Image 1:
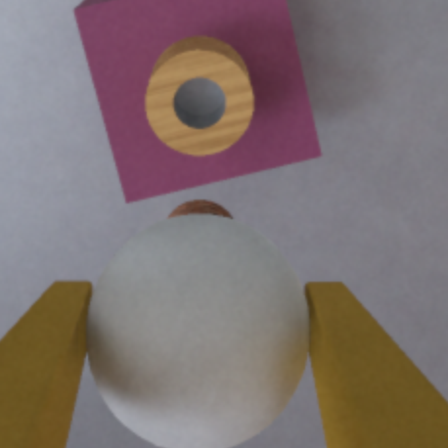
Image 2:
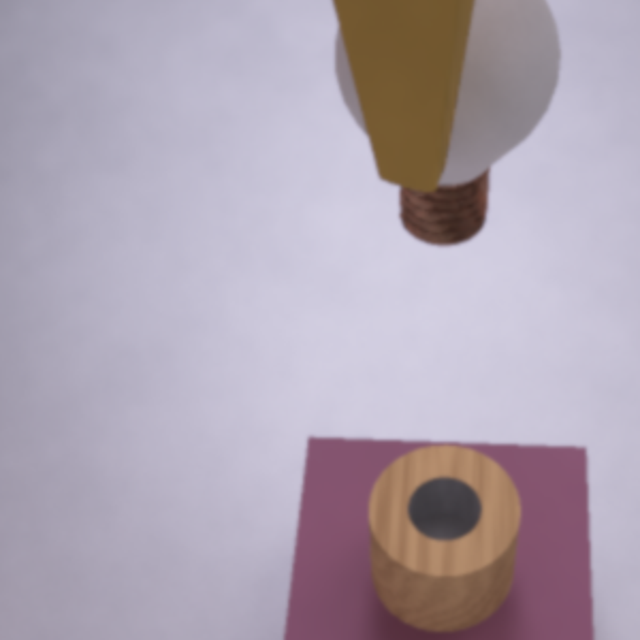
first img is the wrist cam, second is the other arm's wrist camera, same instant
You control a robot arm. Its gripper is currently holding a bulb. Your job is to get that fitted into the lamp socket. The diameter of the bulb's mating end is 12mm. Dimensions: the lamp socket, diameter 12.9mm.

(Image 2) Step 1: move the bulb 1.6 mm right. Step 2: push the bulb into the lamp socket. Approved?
Yes. It's already straight, so go ahead.
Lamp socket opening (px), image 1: [199, 103]
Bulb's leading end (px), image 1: [199, 234]
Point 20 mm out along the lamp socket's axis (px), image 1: [199, 126]
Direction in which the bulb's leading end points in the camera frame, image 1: [-0.03, -0.16, 0.99]
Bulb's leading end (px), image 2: [443, 216]
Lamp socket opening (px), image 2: [444, 508]
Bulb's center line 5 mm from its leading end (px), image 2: [444, 189]
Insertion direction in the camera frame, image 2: [-0.04, 0.67, 0.74]
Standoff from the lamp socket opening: 73.3 mm
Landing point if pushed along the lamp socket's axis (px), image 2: [435, 508]
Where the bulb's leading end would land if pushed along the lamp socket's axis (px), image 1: [201, 109]
